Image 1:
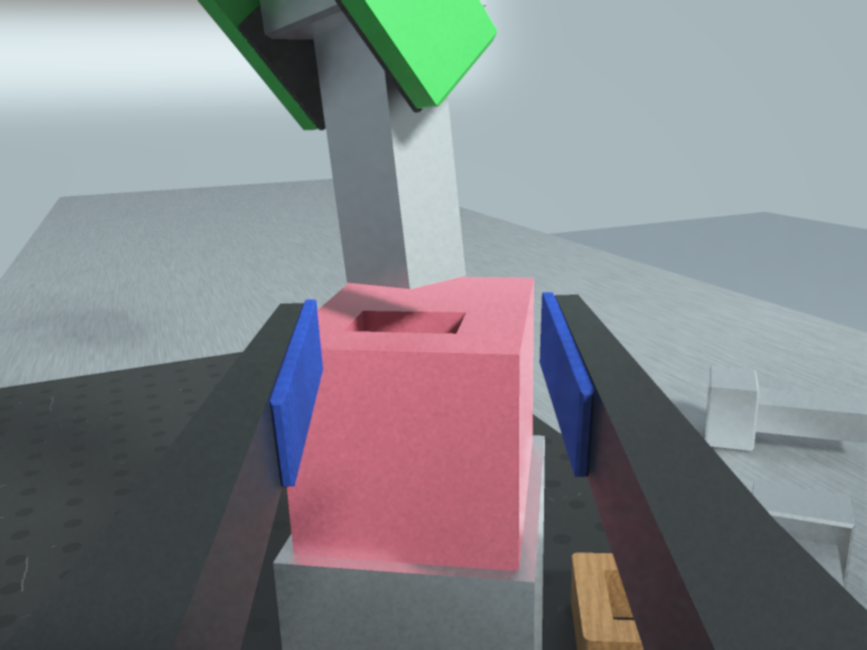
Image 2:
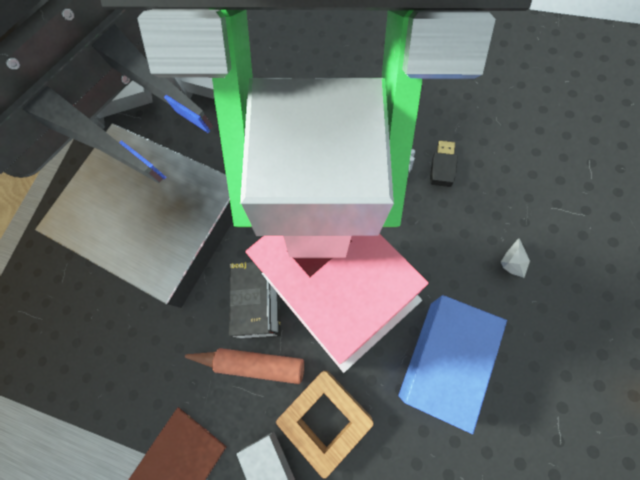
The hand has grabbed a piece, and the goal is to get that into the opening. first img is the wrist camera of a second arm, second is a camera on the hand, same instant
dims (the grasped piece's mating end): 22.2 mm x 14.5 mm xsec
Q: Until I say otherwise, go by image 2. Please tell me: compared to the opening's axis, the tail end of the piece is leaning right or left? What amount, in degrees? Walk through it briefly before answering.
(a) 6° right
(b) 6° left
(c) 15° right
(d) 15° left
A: Tip at (317, 239)
50 mm back along its center line: (317, 182)
If it were straight, that would be at (297, 185)
The difference has a component of 19.8 px right
At about 3.69 px/mm, that's 19.8 / 3.69 = 5.4 mm
Its tail end leans asin(5.4 / 50) = 6° that way, so its tip points left
Final answer: a

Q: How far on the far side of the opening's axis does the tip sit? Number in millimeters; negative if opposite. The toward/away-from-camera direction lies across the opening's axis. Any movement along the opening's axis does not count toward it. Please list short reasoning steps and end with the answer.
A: Image 2: tip at (317, 239), opening at (319, 246)
Image 1: tip at (404, 279), opening at (407, 321)
Let g be the gap along the axis, d the offset away from image 2's camera, and s the offset to the right in image 2
s ≈ 0.2 mm
In image 2 it looks 2.6 mm out along the axis: 0.3 g + 0.95 d = 2.6
In image 1 it looks 8.8 mm out along the axis: 0.96 g - 0.24 d + 0.16 s = 8.8
Solving: g = 9.1 mm, d = -0.1 mm
Final answer: -0.1

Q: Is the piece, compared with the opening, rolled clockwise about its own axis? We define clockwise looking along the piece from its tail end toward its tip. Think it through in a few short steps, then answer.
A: Across its tip, its midline runs from (289, 239) to (345, 239)
Matched to the opening, that would run from (295, 257) to (338, 222)
So it's rolled about 40° clockwise
Final answer: yes

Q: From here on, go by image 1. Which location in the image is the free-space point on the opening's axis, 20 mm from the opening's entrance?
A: (403, 227)

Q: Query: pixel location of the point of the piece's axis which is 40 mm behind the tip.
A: (381, 80)

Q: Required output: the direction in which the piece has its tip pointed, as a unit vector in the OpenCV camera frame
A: [0.11, 0.97, 0.22]

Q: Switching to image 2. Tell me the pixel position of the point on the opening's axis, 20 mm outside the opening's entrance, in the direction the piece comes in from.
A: (313, 230)

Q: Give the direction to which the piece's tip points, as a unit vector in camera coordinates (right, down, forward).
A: [-0.01, 0.31, 0.95]

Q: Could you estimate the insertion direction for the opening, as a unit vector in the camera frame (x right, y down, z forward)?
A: [0.10, 0.30, 0.95]

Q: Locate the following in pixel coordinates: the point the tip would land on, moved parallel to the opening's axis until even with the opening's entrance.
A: (319, 246)

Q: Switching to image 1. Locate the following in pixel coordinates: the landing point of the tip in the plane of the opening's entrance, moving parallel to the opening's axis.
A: (406, 321)
